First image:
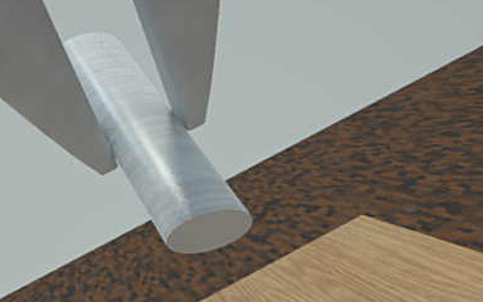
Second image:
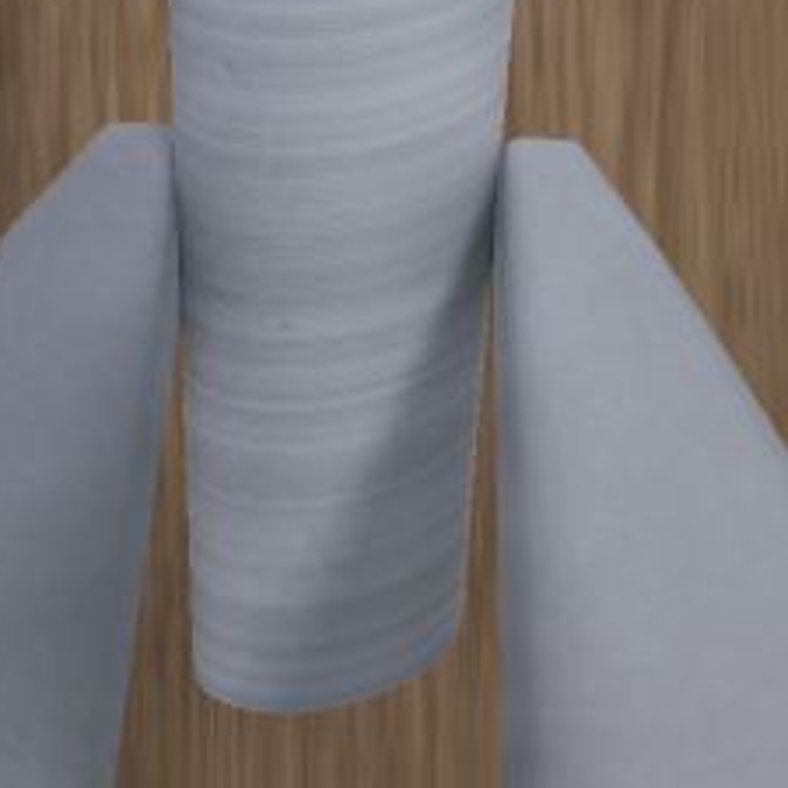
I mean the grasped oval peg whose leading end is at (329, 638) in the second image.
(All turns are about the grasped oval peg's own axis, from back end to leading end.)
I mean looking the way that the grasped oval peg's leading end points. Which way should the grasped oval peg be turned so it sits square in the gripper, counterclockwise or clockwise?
Clockwise
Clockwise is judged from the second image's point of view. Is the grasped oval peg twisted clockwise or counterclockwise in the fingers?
Counterclockwise
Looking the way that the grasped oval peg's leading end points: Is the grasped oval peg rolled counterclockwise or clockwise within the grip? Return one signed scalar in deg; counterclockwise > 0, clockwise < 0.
+18
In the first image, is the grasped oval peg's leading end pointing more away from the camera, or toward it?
Toward
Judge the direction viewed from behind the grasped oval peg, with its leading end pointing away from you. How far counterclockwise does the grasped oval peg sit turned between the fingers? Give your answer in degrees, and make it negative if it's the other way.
+18
